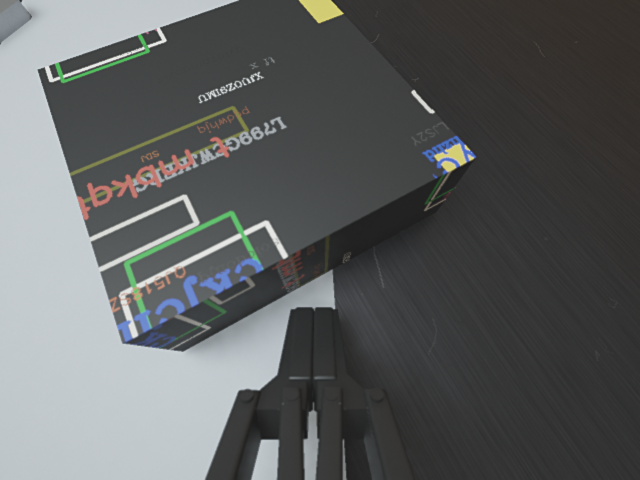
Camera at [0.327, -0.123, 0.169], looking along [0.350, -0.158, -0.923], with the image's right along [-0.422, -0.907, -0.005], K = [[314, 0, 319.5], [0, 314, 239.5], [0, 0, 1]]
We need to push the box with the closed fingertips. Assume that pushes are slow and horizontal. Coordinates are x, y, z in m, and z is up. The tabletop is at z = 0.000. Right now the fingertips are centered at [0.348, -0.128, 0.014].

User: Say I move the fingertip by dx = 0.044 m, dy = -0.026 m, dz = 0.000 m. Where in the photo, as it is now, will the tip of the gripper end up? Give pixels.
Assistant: [324, 226]

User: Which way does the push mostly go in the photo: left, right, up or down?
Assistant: up

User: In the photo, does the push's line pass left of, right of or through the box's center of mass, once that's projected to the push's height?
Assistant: Right of it

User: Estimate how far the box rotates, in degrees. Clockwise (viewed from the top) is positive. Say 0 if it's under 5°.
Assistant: -10

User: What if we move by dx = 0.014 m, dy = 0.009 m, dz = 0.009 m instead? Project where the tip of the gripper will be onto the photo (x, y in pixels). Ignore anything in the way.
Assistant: [283, 300]
